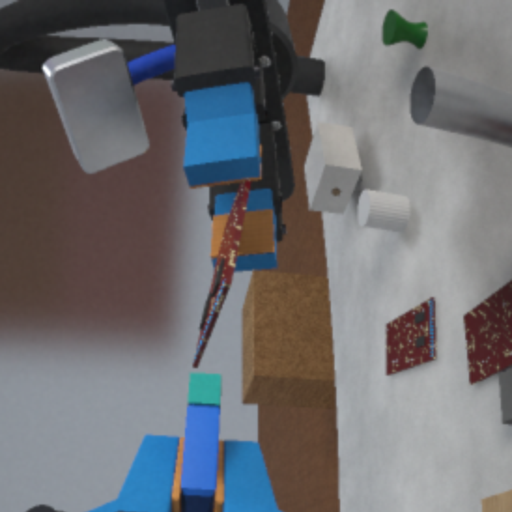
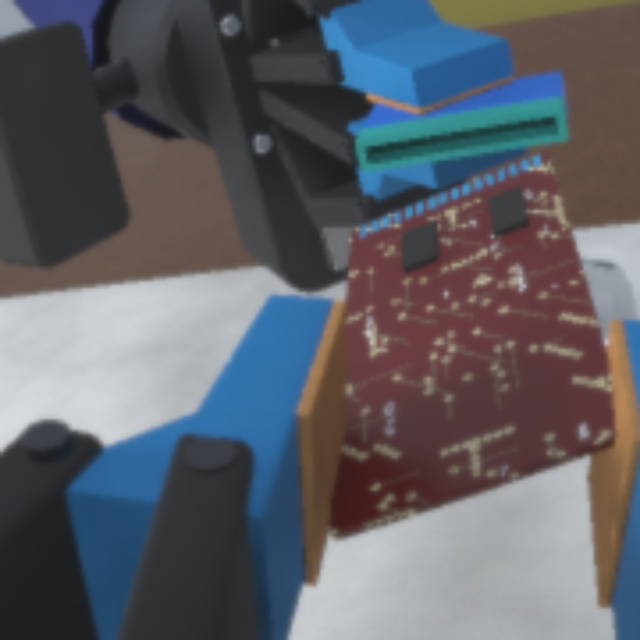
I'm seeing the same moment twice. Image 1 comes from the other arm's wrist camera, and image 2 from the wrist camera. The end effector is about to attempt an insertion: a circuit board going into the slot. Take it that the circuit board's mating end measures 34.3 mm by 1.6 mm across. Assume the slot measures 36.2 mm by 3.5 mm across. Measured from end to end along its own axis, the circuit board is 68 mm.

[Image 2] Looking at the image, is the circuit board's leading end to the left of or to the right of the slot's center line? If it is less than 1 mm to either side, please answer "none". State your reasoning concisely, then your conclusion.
Tip at [449, 194], slot at [460, 140]
Gap along the axis ≈ 26.1 mm
Pushed straight in, it lands at [462, 141]
Its miss has a component of 2.1 px right
Scale that way ≈ 5.43 px/mm
Offset = 2.1 / 5.43 = 0.4 mm
Answer: none

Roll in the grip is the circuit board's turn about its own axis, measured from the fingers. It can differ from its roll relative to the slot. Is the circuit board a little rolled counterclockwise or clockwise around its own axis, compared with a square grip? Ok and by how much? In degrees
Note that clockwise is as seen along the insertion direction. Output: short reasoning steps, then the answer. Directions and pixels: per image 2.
Across its tip, its midline runs from [353, 233] to [548, 154]
Square in the fingers, that would run from [342, 192] to [554, 197]
So it's rolled about 26° counterclockwise
Answer: 26 degrees counterclockwise

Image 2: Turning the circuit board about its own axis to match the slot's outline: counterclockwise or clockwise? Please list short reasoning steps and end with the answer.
Across its tip, its midline runs from [353, 233] to [548, 154]
Matched to the slot, that would run from [346, 215] to [554, 173]
So it's rolled about 12° counterclockwise
Answer: Clockwise

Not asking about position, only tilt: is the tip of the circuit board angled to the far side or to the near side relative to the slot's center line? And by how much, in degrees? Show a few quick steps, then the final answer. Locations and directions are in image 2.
Tip at [449, 194]
50 mm back along its center line: [467, 384]
If it were straight, that would be at [411, 354]
The difference has a component of 18.6 px to the far side
At about 7.14 px/mm, that's 18.6 / 7.14 = 2.6 mm
Its rear end leans asin(2.6 / 50) = 3° that way, so its tip points to the near side
Answer: 3 degrees to the near side

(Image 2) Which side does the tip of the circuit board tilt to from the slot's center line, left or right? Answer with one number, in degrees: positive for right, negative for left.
-8

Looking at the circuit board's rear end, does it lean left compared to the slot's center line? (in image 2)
No
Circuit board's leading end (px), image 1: [209, 329]
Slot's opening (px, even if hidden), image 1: [203, 417]
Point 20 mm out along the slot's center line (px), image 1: [207, 348]
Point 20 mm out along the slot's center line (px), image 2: [450, 179]
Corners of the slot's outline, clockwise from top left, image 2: [363, 147], [556, 115], [559, 134], [368, 164]
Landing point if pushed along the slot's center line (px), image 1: [204, 418]
